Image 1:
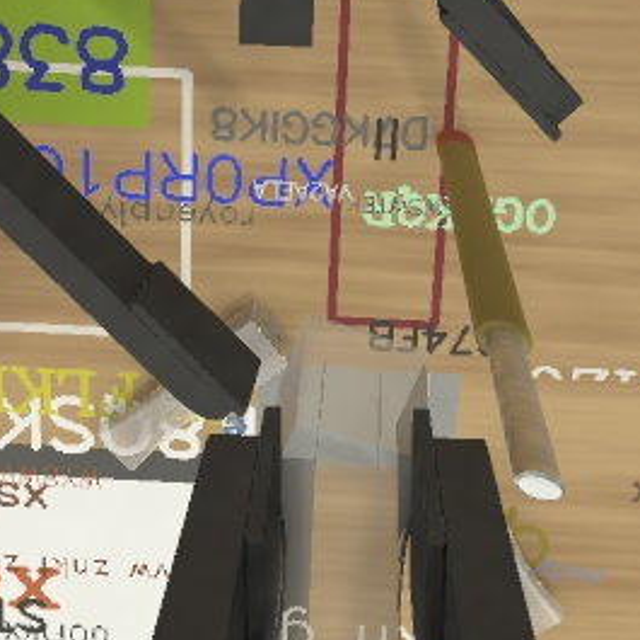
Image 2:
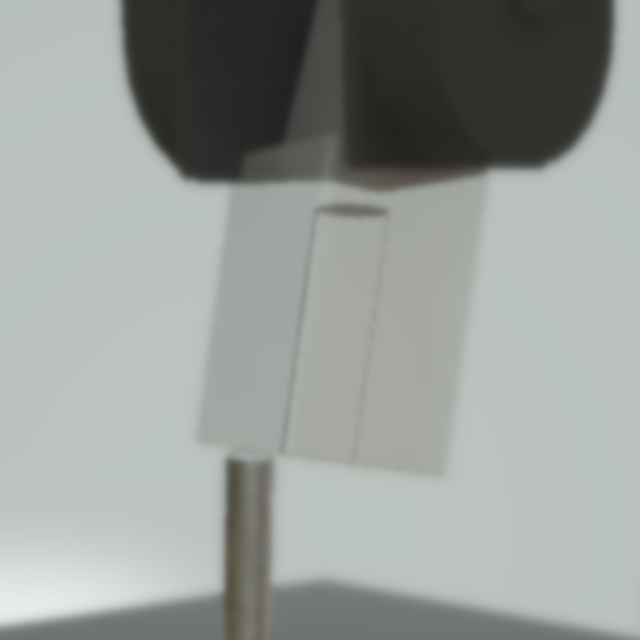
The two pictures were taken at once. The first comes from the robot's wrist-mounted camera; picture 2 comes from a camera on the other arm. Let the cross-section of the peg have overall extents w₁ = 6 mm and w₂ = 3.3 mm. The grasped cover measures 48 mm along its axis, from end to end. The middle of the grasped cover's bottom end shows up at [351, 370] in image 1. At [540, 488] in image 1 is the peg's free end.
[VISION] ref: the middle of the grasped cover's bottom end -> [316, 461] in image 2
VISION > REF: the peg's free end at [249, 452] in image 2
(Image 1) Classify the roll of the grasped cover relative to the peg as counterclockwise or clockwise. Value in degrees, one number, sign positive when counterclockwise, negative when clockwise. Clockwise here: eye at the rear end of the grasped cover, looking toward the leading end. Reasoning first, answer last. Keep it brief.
Across its leading end, its midline runs from [292, 351] to [411, 389]
Matched to the peg, that would run from [291, 352] to [411, 388]
So it's rolled about 1° clockwise
=> -1

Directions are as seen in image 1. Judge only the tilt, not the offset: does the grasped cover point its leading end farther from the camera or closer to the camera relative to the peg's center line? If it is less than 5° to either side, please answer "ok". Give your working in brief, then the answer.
If it were straight, the grasped cover would be seen about 28° from end-on
It's seen about 36° from end-on
Its rear end leans 36 - 28 = 8° farther from the camera, so its leading end points closer to the camera
=> Closer

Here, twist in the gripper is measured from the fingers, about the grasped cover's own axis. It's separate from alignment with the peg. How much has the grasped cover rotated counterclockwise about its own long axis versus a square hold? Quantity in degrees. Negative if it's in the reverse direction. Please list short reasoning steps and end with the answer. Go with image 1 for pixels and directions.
Across its leading end, its midline runs from [292, 351] to [411, 389]
Square in the fingers, that would run from [288, 368] to [415, 372]
So it's rolled about 19° clockwise
=> -19

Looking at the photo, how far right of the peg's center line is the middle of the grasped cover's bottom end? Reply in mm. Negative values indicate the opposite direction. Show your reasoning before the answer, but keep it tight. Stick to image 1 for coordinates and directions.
Leading end at [351, 370], peg at [540, 488]
Gap along the axis ≈ 1.8 mm
Pushed straight on, it lands at [352, 363]
Its miss has a component of 170.6 px left
Scale that way ≈ 8.92 px/mm
Offset = 170.6 / 8.92 = 19.1 mm
=> -19.1

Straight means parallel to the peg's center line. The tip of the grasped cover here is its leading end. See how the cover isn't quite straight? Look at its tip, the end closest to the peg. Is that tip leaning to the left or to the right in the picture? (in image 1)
Right

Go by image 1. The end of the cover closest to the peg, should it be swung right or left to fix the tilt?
It should be swung left.

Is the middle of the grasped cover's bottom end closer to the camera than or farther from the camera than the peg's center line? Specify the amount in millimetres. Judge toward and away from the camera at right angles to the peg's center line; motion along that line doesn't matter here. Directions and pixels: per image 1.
18.1 mm closer

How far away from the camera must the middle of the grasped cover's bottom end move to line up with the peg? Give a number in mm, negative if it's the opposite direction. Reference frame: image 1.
+18.1

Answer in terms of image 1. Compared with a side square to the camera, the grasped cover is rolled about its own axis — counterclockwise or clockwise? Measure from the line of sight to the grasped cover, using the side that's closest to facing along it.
Clockwise
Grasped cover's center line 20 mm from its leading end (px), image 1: [345, 499]
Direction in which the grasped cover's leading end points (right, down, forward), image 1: [0.05, -0.40, 0.91]
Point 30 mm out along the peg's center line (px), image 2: [256, 56]
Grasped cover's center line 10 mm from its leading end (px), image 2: [338, 301]
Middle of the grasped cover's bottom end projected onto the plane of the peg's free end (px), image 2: [315, 489]

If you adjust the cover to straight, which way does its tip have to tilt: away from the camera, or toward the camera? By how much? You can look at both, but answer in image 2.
Away from the camera, 5 degrees

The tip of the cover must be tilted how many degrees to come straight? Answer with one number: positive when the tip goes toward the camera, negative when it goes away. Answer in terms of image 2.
-5°
